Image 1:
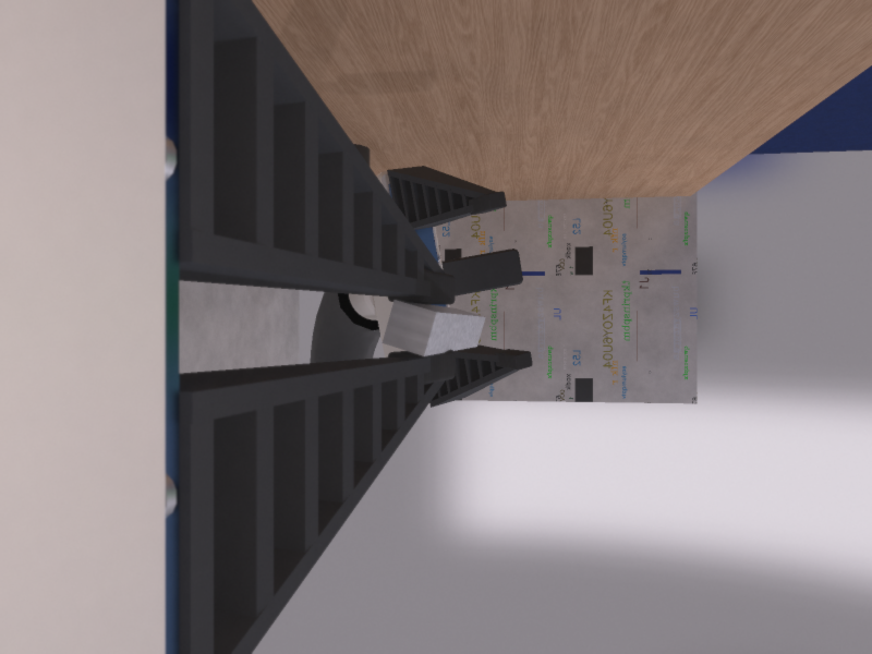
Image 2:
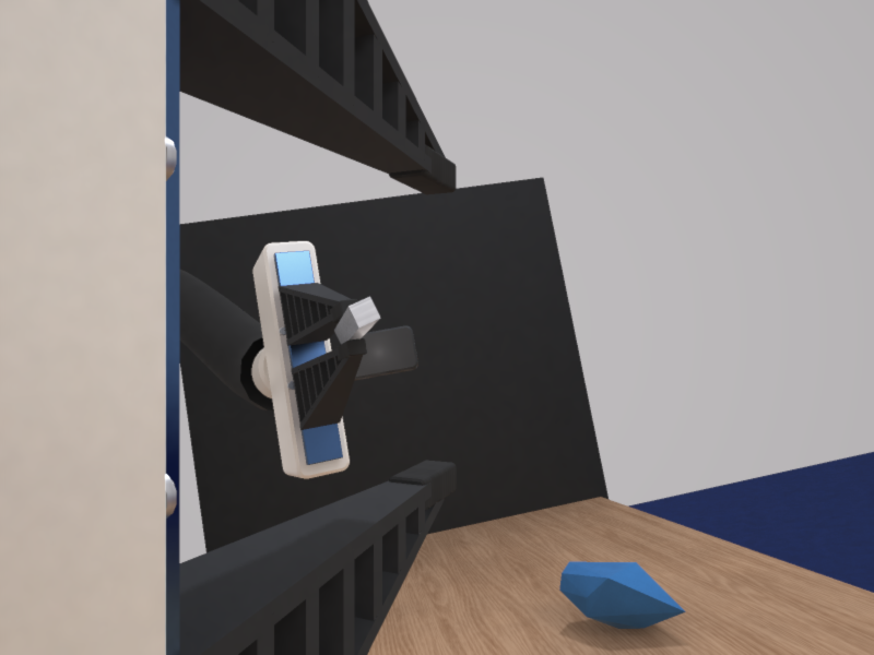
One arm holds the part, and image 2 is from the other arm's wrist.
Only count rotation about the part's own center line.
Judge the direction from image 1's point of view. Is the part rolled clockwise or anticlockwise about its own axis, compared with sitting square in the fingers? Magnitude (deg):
Clockwise, 16°
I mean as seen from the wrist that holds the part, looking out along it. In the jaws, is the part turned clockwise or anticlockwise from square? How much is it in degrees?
Clockwise, 16°
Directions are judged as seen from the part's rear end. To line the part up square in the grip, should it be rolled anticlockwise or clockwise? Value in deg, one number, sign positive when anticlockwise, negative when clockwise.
+16
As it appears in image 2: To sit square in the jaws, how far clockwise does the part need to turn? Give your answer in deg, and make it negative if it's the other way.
+16
